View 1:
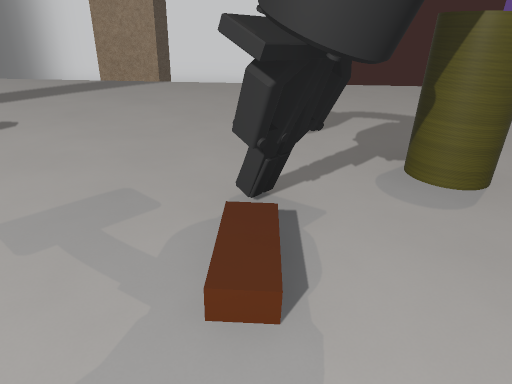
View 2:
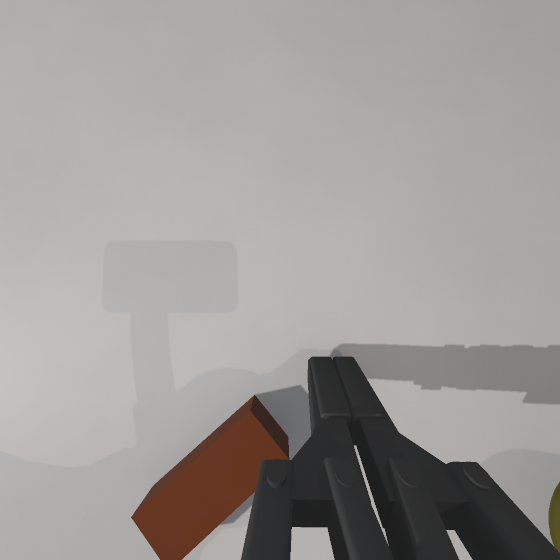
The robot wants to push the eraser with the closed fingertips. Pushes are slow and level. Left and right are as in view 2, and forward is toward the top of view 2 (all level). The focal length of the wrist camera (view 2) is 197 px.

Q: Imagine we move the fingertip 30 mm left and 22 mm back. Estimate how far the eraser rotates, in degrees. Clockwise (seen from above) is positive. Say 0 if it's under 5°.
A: 0

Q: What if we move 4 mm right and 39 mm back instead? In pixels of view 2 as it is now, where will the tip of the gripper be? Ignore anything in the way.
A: (343, 469)

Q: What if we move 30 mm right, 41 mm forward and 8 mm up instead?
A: (407, 270)

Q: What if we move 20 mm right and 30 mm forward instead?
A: (373, 297)
